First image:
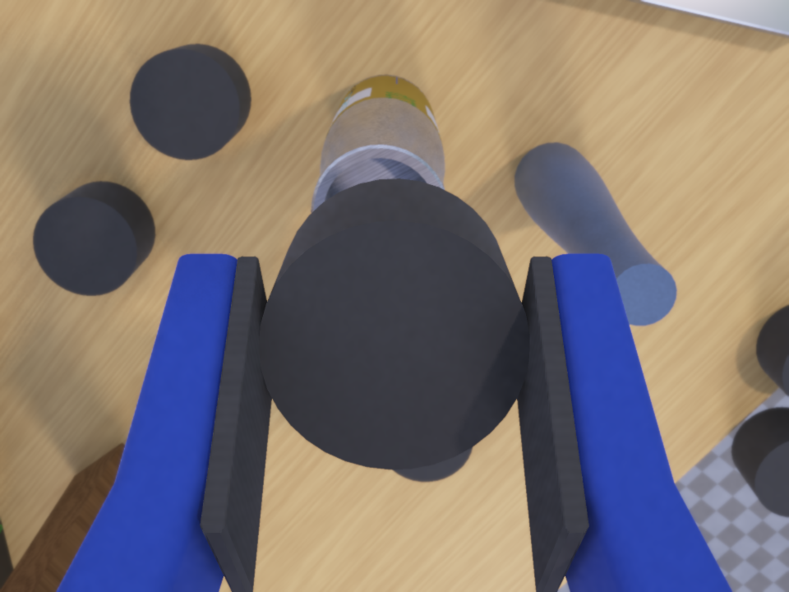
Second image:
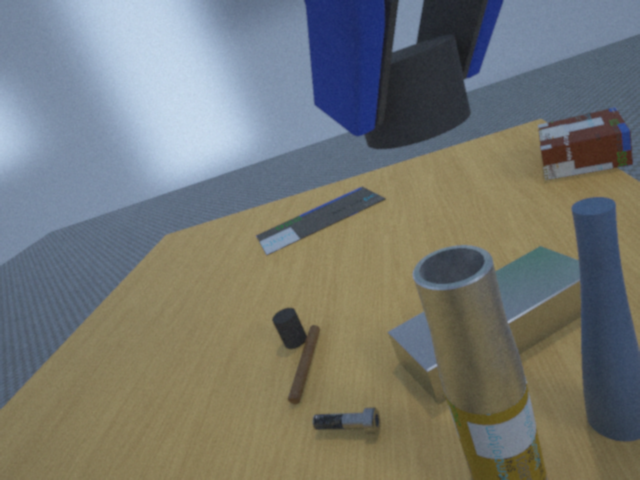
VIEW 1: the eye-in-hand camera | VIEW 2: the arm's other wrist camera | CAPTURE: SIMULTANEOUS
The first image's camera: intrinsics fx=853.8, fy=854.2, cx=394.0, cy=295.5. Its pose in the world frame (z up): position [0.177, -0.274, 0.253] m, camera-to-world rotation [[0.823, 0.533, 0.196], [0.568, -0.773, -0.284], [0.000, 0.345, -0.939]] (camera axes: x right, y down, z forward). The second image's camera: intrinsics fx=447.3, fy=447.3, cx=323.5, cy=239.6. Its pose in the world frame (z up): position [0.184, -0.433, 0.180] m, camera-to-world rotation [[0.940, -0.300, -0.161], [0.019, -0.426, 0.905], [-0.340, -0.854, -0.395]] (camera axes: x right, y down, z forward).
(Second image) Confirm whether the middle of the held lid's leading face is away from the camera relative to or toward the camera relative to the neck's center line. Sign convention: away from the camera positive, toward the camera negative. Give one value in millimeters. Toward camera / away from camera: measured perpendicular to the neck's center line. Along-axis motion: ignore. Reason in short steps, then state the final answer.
The second image: leading end at (417, 128), neck at (451, 265)
The first image: leading end at (394, 288), neck at (379, 214)
Let g be the gap along the axis, d the offset away from the second image's camera, and s the offset to the right in the second image
s ≈ 1.0 mm
In the second image it looks 39.4 mm out along the axis: 0.86 g + 0.52 d = 39.4
In the first image it looks 9.6 mm out along the axis: 0.25 g - 0.78 d + 0.58 s = 9.6
Solving: g = 44.2 mm, d = 2.6 mm
Answer: 2.6
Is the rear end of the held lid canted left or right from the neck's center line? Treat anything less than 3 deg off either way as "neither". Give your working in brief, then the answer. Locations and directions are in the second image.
Leading end at (417, 128)
20 mm back along its center line: (398, 56)
If it were straight, that would be at (398, 56)
The difference has a component of 0.0 px left
At about 3.92 px/mm, that's 0.0 / 3.92 = 0.0 mm
Its rear end leans asin(0.0 / 20) = 0° that way
Answer: neither
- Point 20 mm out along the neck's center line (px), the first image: (377, 246)
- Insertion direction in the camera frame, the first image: [0.00, -0.35, 0.94]
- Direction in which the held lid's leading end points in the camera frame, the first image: [0.00, -0.35, 0.94]
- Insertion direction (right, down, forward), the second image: [0.34, 0.85, 0.39]
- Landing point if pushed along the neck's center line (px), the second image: (452, 259)
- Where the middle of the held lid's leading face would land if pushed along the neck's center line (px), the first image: (394, 205)
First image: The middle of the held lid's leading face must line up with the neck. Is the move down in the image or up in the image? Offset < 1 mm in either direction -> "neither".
Down
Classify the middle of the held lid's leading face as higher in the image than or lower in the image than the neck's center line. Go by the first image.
Higher
